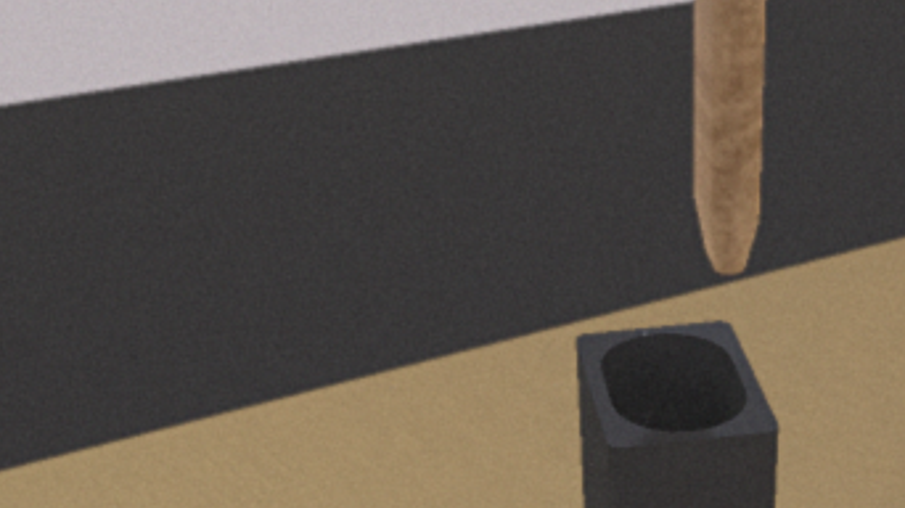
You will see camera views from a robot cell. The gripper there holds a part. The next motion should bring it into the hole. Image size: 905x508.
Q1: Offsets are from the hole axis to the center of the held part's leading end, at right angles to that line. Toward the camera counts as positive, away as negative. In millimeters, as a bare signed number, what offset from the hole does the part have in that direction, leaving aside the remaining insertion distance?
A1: 2.2
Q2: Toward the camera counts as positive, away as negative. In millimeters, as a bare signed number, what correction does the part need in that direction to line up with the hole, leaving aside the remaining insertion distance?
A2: -2.2
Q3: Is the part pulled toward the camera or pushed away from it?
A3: pulled
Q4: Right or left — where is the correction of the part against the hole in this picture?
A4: Left
